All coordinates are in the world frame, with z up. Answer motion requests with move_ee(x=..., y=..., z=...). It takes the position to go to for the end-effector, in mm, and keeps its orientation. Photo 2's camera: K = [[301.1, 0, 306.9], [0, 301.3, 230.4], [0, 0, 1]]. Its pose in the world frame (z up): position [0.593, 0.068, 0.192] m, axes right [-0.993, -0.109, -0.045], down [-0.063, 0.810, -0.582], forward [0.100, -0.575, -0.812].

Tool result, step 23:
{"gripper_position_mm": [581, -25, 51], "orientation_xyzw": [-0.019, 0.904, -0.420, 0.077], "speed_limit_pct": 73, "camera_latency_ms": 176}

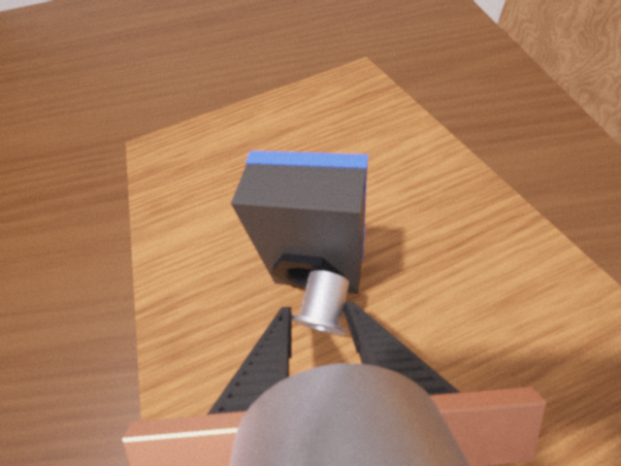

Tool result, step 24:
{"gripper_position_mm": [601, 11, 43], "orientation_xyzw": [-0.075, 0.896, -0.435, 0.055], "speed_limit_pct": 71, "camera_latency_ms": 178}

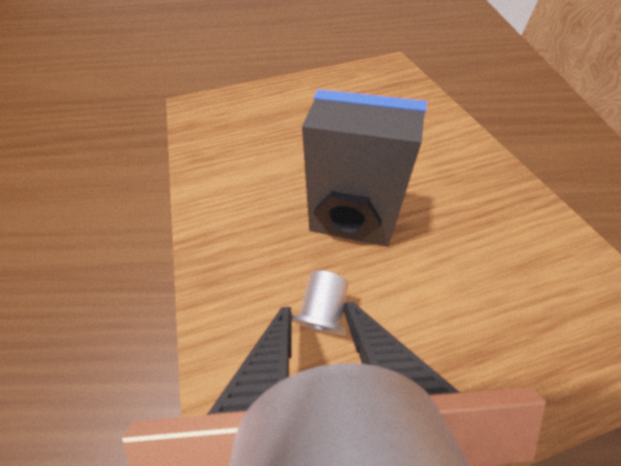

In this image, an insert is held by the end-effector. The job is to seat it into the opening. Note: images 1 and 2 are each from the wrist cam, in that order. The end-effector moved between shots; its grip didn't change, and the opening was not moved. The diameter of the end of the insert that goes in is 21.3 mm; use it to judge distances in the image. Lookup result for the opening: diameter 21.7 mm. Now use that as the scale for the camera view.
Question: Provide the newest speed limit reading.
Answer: 71%
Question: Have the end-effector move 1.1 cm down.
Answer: move_ee(x=601, y=11, z=32)
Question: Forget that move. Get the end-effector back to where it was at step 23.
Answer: move_ee(x=581, y=-25, z=51)
